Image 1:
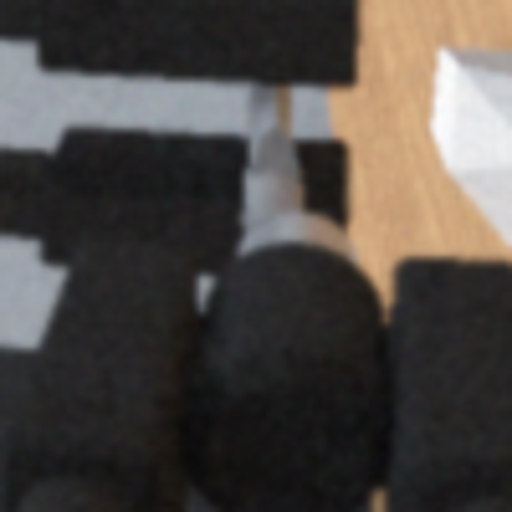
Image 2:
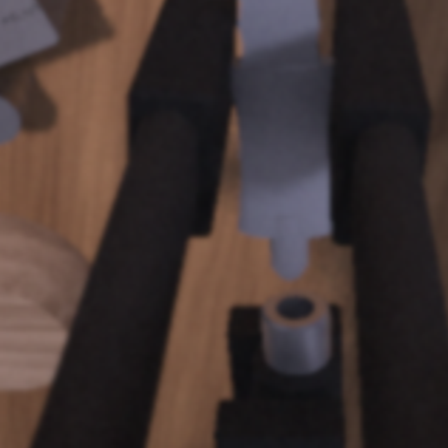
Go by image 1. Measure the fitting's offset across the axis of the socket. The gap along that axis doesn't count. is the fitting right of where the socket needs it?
no

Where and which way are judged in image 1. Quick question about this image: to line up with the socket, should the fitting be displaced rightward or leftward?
It should be displaced rightward.

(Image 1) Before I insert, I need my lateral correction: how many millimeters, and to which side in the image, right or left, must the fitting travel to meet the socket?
1.6 mm, right

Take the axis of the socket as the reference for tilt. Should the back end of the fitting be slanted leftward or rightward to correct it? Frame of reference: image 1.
It should be slanted rightward.
